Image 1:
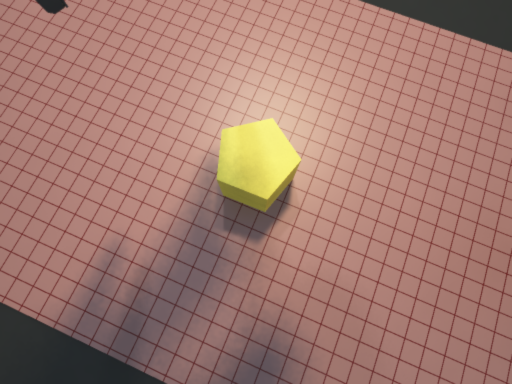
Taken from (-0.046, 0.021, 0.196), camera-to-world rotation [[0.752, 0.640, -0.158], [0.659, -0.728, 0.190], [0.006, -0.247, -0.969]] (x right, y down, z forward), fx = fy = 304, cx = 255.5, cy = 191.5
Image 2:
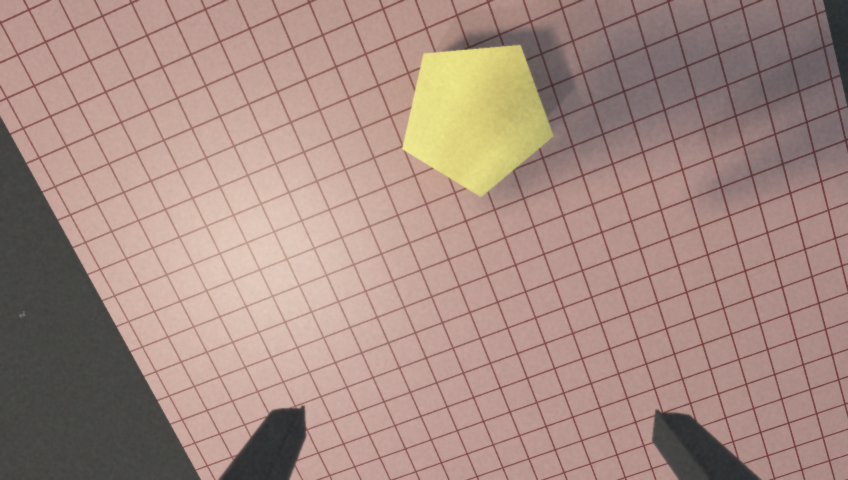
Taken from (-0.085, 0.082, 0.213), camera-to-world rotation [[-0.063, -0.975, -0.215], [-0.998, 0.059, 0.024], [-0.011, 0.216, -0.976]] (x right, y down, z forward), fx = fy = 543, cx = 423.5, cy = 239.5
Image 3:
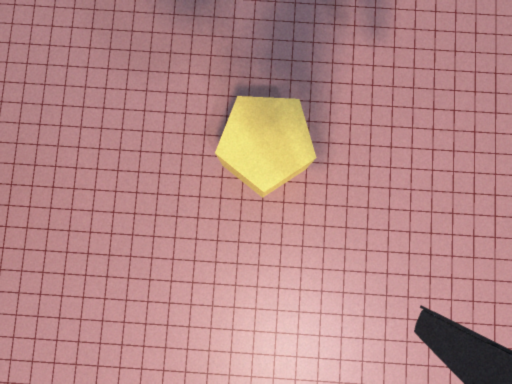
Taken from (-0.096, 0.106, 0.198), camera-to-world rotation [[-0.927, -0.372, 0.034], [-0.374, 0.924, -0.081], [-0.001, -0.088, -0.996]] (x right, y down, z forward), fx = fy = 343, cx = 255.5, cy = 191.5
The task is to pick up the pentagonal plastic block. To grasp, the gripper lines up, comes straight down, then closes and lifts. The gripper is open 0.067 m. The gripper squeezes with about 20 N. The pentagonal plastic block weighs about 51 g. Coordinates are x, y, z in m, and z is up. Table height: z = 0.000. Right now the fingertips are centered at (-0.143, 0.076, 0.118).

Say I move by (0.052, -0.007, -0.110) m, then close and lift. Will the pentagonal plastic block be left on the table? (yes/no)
no

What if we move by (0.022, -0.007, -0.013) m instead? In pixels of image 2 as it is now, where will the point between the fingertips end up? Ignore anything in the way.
(501, 290)

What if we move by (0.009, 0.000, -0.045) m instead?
(462, 303)

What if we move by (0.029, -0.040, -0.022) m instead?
(649, 239)

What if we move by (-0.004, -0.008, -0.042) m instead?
(495, 350)
